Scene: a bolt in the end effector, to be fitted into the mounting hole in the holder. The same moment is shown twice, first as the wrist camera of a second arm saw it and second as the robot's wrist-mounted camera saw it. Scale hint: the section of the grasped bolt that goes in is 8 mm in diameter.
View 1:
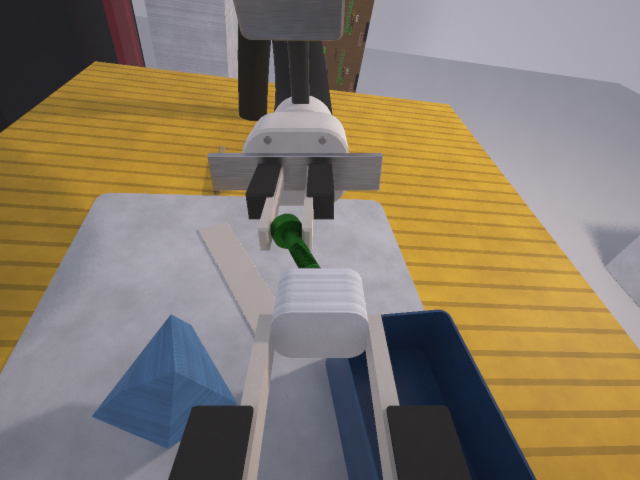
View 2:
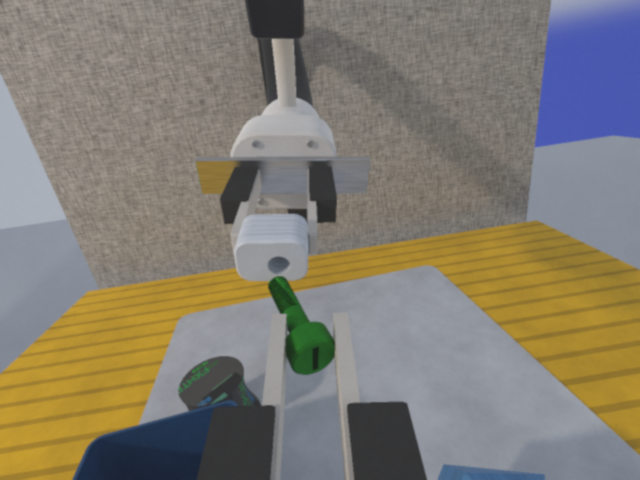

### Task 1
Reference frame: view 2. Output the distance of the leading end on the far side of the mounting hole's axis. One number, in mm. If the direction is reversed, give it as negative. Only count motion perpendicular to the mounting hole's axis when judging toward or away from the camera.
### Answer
-0.3
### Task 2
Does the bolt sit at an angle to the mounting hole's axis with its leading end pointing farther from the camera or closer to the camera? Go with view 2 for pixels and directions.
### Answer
farther
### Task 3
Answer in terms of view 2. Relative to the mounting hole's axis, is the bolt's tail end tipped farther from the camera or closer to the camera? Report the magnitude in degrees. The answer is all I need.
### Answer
3.8° closer
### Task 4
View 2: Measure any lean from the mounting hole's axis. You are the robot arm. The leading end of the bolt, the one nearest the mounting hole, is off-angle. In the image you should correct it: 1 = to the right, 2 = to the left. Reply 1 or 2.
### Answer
1
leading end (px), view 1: (312, 272)
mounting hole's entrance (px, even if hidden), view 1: (312, 292)
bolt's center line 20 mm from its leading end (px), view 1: (296, 245)
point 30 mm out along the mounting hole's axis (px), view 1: (313, 246)
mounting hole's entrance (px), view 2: (279, 265)
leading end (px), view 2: (277, 283)
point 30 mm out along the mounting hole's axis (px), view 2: (272, 320)
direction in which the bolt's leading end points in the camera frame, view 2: [-0.40, -0.50, 0.76]
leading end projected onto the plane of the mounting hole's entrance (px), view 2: (279, 265)
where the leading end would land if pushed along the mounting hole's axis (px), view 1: (311, 292)
